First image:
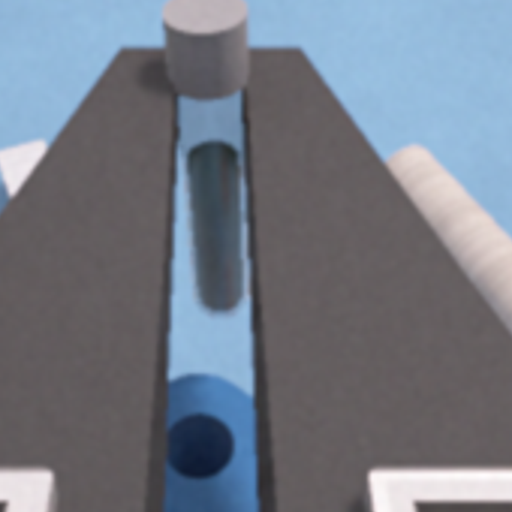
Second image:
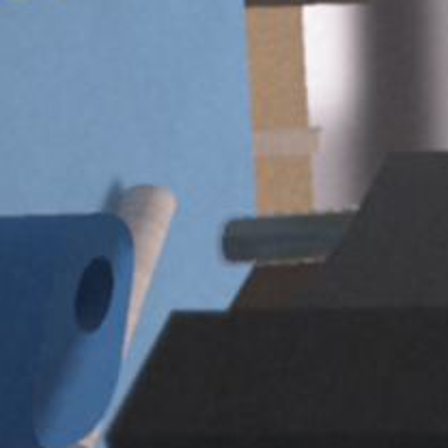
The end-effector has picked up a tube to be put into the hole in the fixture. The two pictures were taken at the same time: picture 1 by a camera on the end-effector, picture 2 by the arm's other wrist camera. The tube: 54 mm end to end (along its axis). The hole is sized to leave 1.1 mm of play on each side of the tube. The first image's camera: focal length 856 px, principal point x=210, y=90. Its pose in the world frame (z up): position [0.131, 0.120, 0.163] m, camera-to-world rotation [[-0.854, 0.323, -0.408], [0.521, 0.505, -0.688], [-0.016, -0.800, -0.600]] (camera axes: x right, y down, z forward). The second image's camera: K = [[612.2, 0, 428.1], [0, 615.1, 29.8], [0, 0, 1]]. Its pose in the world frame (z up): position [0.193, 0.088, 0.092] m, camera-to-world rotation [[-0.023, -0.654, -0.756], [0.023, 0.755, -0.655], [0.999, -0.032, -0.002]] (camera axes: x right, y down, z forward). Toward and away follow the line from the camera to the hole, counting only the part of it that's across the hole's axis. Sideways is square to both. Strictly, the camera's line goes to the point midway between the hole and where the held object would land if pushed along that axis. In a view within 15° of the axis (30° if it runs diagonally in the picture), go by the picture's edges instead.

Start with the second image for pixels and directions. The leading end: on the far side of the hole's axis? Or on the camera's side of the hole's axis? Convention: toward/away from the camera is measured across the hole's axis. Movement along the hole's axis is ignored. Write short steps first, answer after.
The second image: leading end at x=223, y=240, hole at x=95, y=294
The first image: leading end at x=220, y=298, hole at x=199, y=445
Let g be the gap along the axis, d the offset away from the second image's camera, and s the offset downward in the second image
s ≈ -7.7 mm
In the second image it looks 19.5 mm out along the axis: 0.89 g + 0.46 d + 0.02 s = 19.5
In the first image it looks 4.5 mm across the axis (right is positive): 0.65 d + 0.76 s = 4.5
Solving: g = 13.9 mm, d = 15.9 mm
Answer: far side
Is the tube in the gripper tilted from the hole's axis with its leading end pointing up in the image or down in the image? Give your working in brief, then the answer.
Leading end at x=223, y=240
20 mm back along its center line: x=333, y=233
If it were straight, that would be at x=333, y=237
The difference has a component of 3.6 px up in the image
At about 5.82 px/mm, that's 3.6 / 5.82 = 0.6 mm
Its rear end leans asin(0.6 / 20) = 2° that way, so its leading end points down in the image
Answer: down
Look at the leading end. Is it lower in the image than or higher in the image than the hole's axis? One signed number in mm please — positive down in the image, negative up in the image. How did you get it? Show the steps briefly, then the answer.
Leading end at x=223, y=240, hole at x=95, y=294
Gap along the axis ≈ 13.9 mm
Pushed straight in, it lands at x=147, y=243
Its miss has a component of 49.6 px up in the image
Scale that way ≈ 6.47 px/mm
Offset = 49.6 / 6.47 = 7.7 mm
Answer: -7.7
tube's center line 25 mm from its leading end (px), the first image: x=214, y=183
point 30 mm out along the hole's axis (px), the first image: x=193, y=321
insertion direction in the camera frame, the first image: [0.02, 0.80, 0.60]
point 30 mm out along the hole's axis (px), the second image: x=290, y=288
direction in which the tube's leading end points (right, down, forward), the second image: [-1.00, 0.06, 0.00]
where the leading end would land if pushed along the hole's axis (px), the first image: x=221, y=351
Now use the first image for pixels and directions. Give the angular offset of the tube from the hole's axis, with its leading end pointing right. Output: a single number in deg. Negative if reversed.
2
